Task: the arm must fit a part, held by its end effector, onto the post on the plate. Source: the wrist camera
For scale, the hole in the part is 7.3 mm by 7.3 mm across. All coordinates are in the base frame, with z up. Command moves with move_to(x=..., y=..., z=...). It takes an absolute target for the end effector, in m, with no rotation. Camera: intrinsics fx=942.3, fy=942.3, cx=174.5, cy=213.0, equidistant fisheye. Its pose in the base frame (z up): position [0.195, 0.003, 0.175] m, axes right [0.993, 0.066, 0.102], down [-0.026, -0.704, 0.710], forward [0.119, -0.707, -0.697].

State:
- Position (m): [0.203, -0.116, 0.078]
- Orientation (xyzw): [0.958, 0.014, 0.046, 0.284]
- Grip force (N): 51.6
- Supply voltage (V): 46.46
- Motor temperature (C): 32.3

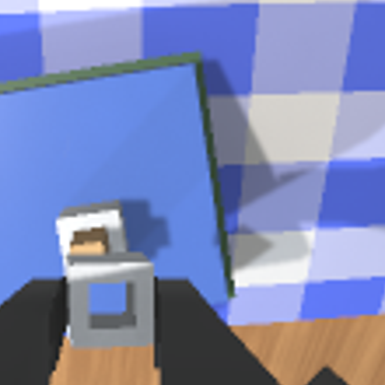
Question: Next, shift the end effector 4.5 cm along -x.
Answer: move_to(x=0.158, y=-0.116, z=0.078)
